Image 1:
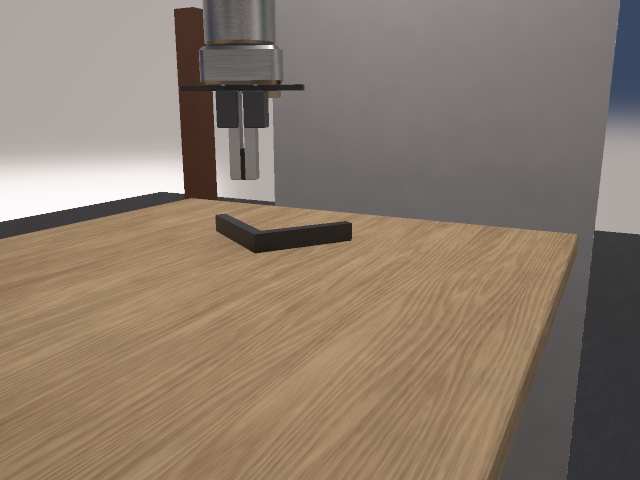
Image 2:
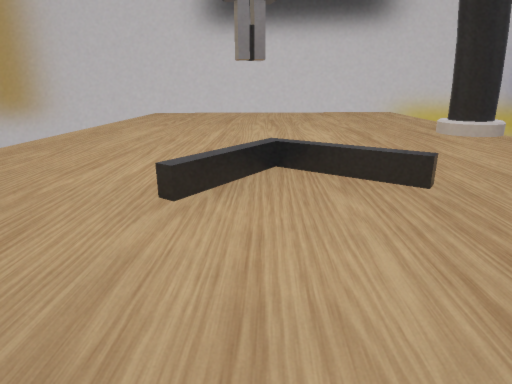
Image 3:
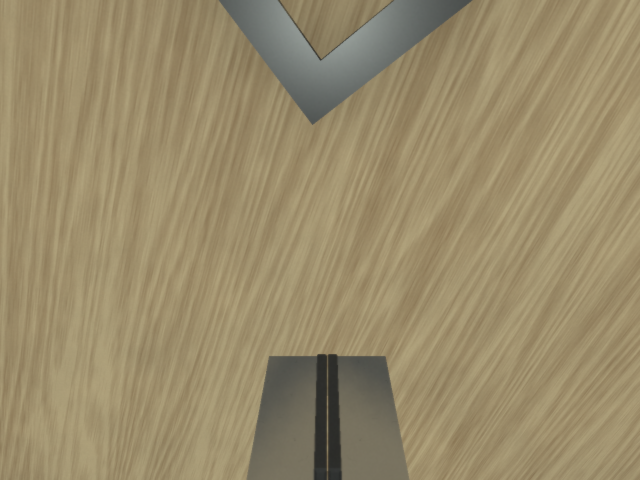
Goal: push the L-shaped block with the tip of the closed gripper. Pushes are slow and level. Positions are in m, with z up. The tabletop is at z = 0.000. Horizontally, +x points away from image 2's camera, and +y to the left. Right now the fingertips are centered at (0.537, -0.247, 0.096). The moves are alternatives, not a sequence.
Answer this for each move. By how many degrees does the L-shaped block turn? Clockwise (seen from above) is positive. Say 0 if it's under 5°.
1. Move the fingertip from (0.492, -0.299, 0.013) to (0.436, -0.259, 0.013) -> -29
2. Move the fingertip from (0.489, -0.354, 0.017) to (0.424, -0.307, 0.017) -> 18
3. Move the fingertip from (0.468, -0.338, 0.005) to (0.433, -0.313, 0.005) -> 13
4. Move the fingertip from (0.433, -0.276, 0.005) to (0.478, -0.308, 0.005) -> 0
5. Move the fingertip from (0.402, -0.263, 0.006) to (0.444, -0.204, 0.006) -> 23
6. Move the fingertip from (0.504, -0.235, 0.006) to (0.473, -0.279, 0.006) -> 16
